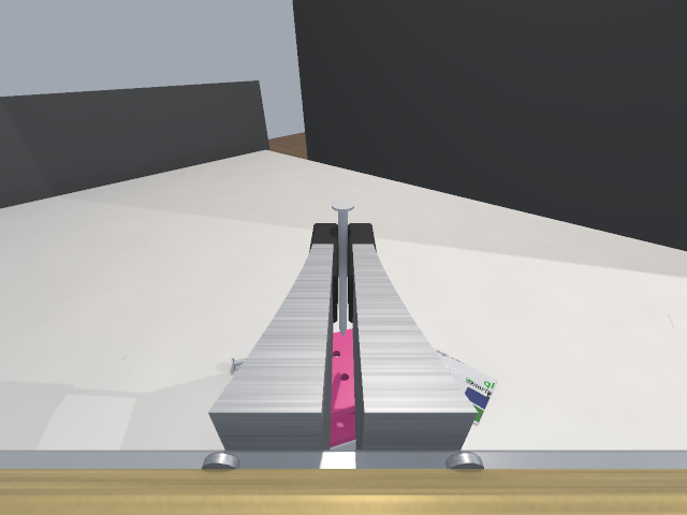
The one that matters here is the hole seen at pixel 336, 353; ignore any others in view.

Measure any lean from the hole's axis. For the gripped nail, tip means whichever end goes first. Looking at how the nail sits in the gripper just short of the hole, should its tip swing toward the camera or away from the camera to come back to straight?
Its tip should swing 2° toward the camera.
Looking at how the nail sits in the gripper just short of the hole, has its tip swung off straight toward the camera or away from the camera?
Its tip has swung 2° away from the camera.
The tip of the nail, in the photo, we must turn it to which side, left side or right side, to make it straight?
right
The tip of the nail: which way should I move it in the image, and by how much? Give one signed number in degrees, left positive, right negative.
-2°
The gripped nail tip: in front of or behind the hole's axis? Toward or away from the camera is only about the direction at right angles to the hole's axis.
In front
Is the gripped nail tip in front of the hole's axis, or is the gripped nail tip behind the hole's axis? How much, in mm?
4.0 mm in front
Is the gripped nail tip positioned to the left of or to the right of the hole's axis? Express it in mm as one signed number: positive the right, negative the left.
3.8
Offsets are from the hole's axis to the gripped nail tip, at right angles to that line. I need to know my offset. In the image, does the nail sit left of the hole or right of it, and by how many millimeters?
Right of it, 3.8 mm
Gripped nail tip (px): (342, 336)
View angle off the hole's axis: 41°
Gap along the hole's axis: 16.7 mm
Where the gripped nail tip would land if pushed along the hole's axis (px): (344, 359)
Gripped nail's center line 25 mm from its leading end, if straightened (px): (340, 295)
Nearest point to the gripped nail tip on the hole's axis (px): (334, 330)
